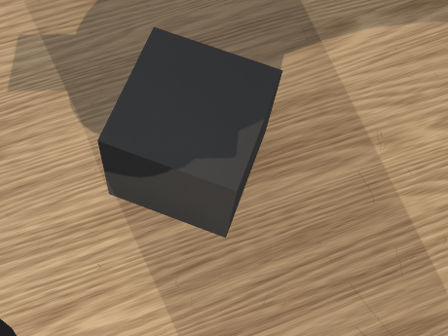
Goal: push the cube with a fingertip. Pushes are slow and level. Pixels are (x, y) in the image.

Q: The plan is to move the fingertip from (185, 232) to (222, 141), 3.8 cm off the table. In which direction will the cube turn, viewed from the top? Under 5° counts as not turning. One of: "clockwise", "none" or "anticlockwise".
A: anticlockwise
